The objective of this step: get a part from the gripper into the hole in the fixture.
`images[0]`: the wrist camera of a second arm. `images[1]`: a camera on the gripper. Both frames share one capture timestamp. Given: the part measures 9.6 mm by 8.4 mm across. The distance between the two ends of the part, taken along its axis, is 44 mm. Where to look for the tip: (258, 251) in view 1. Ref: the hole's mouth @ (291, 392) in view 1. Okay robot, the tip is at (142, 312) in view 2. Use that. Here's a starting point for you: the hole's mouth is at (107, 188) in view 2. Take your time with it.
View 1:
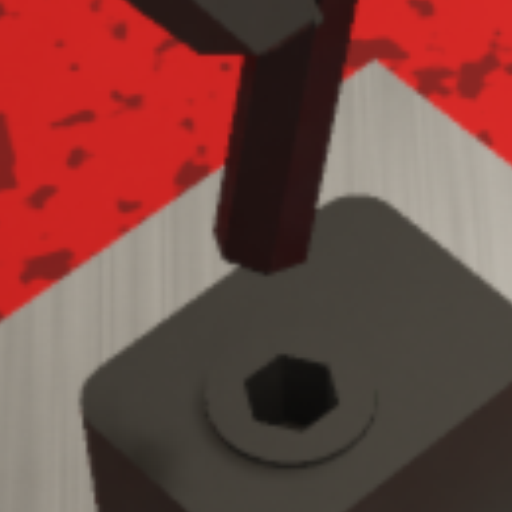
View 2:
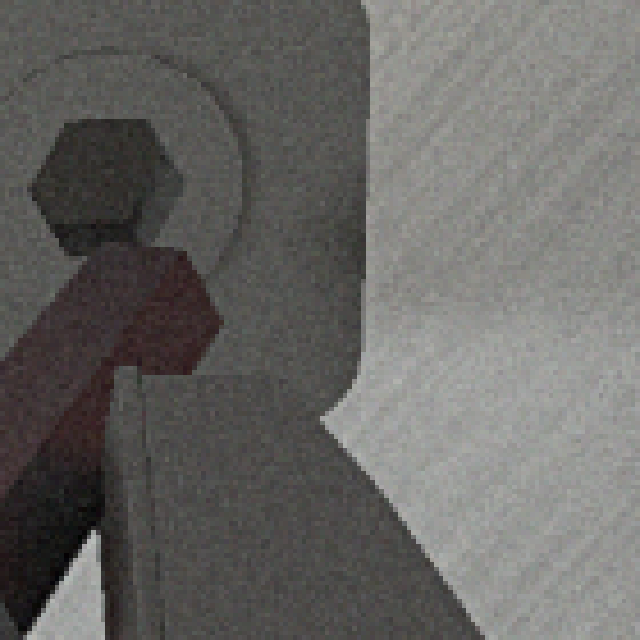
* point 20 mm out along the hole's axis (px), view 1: (284, 266)
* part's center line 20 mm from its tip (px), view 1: (292, 69)
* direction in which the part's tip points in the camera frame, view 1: [-0.19, 0.74, 0.64]
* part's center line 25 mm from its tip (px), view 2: (29, 468)
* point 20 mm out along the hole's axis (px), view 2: (147, 250)
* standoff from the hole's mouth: 18.8 mm
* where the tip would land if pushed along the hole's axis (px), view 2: (106, 247)
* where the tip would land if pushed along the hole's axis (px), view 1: (266, 370)

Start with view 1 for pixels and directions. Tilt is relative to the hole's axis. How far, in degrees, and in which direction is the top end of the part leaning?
11.9° to the right

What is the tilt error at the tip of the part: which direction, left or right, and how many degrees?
Left, 11.9°

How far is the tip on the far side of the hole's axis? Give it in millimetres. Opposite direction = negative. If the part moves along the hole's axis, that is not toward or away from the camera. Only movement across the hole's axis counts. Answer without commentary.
3.0

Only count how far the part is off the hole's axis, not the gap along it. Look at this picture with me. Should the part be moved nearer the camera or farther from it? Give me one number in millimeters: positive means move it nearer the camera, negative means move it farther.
+3.0 mm

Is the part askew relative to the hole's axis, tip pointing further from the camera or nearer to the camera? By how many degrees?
nearer, 16.8°

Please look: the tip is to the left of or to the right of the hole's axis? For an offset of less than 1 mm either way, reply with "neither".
left

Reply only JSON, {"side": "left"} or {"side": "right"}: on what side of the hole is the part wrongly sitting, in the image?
{"side": "left"}

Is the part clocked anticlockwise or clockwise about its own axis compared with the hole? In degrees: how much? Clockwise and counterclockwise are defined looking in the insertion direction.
clockwise, 1.9°

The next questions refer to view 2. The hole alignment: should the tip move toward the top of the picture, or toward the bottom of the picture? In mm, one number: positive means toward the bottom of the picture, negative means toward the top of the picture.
-3.9

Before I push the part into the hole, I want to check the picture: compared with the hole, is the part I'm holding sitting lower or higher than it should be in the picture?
lower
